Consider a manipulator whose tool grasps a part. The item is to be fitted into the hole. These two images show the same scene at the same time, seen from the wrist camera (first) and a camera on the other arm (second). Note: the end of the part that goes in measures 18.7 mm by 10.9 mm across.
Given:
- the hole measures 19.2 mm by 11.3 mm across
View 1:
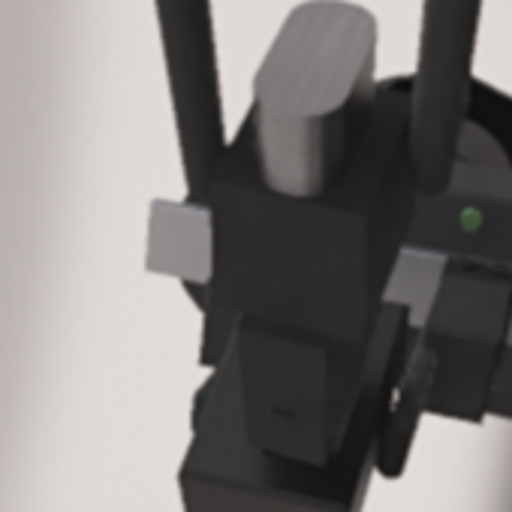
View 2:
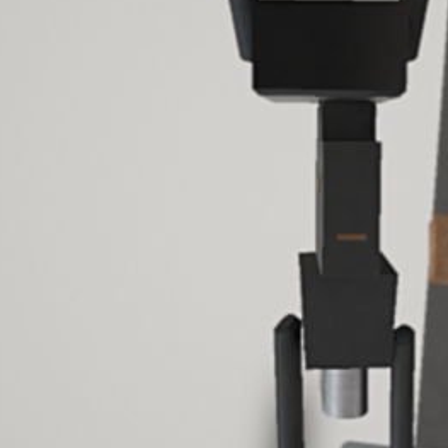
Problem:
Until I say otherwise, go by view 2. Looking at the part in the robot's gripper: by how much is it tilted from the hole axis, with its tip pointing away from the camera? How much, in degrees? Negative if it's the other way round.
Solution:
0
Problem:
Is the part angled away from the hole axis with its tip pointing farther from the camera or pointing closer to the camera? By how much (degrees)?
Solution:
0°
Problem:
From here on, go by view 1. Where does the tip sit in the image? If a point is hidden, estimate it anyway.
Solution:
(315, 409)
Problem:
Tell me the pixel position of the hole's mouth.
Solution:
(315, 410)
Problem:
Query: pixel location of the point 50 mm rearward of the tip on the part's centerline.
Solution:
(316, 158)
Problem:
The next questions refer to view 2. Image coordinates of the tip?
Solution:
(345, 102)
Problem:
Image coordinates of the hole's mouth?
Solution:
(345, 101)
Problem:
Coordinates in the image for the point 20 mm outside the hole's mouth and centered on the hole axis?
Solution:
(344, 197)
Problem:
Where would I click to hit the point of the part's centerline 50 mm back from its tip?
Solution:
(343, 336)
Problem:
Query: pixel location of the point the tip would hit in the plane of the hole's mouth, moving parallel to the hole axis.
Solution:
(346, 101)
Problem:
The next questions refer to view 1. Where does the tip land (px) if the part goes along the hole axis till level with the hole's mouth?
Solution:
(315, 410)
